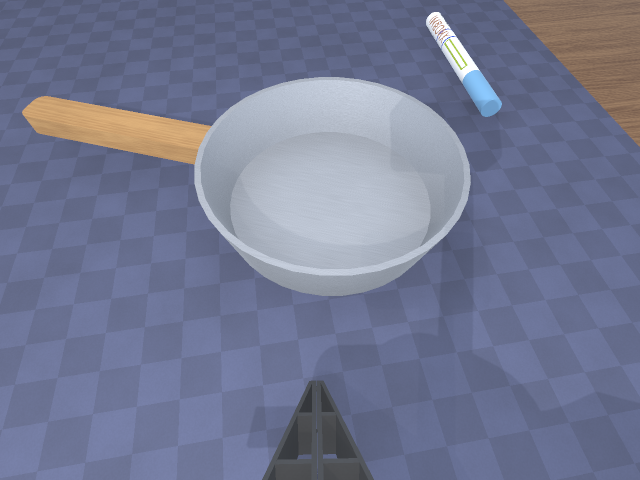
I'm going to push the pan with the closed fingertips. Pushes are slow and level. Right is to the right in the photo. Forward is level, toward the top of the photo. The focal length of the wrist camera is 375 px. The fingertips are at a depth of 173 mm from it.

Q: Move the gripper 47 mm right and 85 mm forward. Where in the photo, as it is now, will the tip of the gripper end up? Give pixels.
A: [397, 242]

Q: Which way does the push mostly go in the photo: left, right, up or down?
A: up

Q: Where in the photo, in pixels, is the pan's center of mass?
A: [316, 185]

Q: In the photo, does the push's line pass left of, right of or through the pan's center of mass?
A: Right of it

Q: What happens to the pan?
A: It slides, and turns counterclockwise by about 20° (seen from above).

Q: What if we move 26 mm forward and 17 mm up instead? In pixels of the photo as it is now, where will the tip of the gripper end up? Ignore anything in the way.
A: [316, 327]
